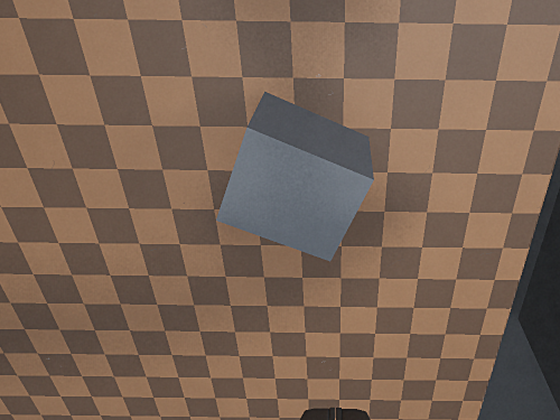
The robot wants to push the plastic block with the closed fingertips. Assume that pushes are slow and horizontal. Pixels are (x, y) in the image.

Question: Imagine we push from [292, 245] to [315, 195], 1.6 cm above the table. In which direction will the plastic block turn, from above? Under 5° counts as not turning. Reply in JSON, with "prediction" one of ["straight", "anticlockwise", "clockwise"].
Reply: {"prediction": "anticlockwise"}
